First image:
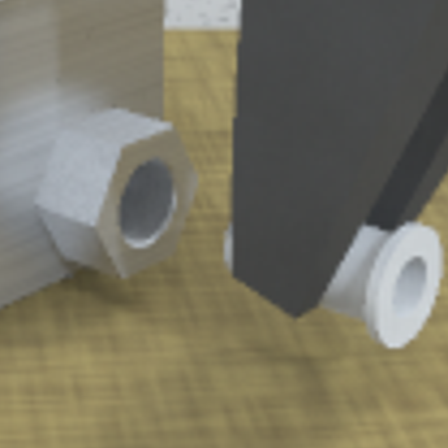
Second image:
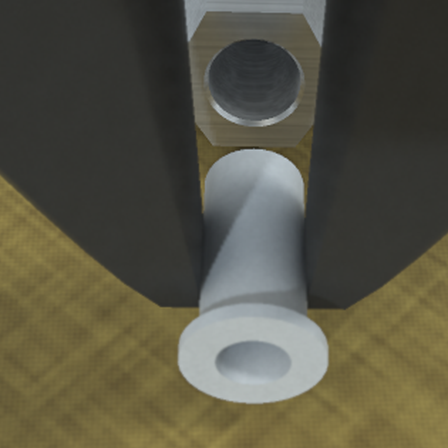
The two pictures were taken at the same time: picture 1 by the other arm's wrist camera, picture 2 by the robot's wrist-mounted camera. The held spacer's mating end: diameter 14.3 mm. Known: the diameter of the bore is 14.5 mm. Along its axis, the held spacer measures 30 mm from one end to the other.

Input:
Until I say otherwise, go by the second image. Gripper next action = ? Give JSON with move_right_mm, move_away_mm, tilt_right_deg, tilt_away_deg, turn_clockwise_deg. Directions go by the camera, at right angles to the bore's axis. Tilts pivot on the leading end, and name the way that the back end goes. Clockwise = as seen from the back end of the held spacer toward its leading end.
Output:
{"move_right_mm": 0.0, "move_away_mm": 0.0, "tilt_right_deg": 0, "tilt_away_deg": 0, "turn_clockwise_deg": 0}
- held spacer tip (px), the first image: (250,236)
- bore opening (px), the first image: (148,202)
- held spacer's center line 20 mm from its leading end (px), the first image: (353,269)
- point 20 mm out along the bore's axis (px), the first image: (241,233)
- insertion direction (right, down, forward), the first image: [-0.85, -0.17, 0.50]
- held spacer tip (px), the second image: (254,188)
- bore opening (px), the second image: (254,85)
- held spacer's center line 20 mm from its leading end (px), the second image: (253,298)
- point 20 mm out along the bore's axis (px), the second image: (253,179)
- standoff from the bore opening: 22 mm
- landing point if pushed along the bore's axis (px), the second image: (254,84)
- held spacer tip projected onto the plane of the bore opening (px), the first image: (149,202)
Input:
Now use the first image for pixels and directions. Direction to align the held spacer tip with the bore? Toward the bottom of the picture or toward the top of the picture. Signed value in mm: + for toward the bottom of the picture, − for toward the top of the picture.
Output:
0
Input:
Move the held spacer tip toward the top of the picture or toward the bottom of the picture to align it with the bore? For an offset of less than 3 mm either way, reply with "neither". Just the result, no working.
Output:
neither
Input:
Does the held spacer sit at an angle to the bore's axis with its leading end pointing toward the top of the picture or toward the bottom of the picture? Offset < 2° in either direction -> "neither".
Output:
neither
